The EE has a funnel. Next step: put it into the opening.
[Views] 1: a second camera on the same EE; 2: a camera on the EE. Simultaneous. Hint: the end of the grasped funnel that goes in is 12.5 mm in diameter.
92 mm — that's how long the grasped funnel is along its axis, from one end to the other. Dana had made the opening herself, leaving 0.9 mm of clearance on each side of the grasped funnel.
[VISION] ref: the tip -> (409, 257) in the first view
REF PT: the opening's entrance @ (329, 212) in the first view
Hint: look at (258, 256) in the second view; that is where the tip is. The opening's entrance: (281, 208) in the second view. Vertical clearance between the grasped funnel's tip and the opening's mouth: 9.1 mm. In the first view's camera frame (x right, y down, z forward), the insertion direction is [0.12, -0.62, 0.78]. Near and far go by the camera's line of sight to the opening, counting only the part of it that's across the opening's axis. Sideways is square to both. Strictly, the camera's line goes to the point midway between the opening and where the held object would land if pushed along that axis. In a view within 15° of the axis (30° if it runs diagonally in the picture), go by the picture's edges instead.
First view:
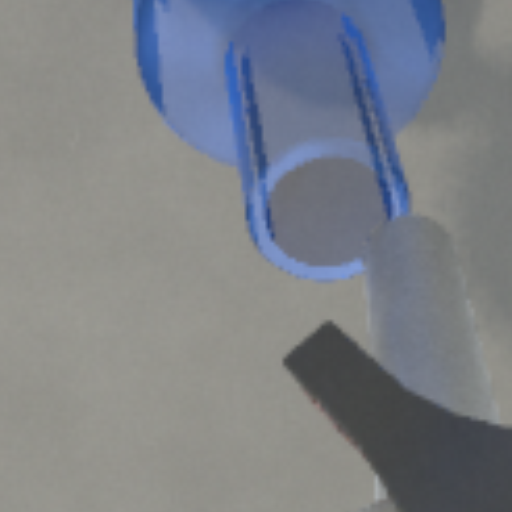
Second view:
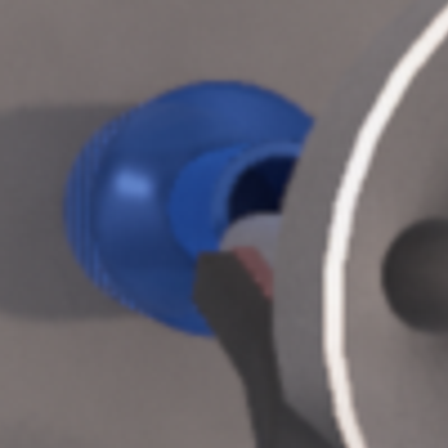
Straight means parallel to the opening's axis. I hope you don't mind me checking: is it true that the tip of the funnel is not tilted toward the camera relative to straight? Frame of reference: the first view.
Yes

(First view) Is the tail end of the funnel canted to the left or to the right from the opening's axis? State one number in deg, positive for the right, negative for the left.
-3

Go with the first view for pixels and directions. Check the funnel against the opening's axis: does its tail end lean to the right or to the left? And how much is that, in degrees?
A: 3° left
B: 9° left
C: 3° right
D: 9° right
A
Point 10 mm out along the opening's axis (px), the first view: (339, 262)
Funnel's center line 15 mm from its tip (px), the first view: (420, 327)
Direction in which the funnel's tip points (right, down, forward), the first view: [0.21, -0.54, 0.82]
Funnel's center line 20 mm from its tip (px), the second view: (318, 262)
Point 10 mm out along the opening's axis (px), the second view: (299, 208)
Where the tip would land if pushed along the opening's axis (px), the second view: (243, 254)
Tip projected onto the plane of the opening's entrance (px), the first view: (397, 211)

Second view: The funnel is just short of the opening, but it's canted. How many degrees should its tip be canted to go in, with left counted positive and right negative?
-7°

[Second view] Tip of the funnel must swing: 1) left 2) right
2
